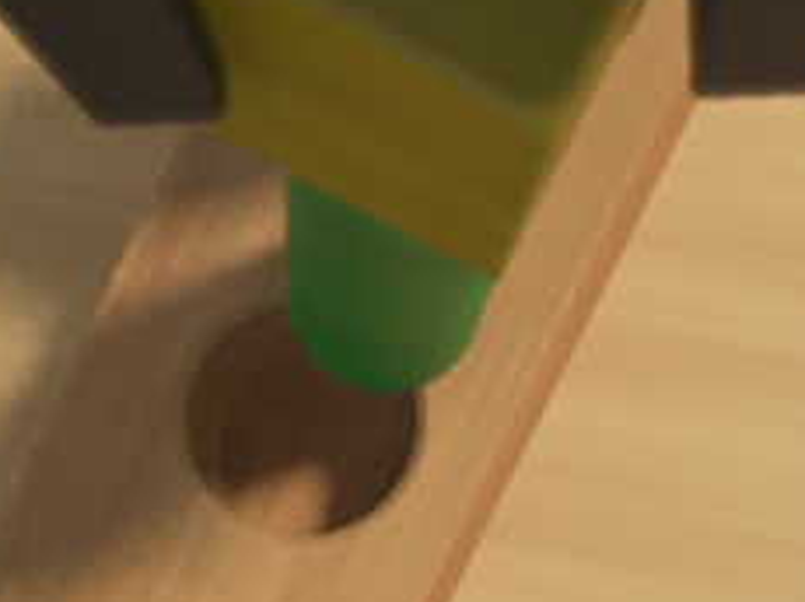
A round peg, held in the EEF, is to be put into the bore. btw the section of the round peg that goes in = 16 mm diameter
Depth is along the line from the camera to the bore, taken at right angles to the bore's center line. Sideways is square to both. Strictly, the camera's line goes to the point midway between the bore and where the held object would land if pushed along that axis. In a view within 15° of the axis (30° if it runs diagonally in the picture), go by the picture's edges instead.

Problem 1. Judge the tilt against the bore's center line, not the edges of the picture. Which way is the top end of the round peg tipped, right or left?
It's tipped right.
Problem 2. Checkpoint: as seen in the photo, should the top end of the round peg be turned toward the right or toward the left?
left
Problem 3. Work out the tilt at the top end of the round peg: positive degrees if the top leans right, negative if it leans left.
+9°
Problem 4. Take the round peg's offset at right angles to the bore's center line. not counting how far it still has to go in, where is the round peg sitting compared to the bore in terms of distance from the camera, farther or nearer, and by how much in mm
farther, 4 mm
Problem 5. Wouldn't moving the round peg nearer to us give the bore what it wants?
Yes
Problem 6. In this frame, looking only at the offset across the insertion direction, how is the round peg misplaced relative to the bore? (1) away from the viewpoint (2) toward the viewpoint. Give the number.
1
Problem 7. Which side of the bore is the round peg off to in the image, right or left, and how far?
Right, 11 mm
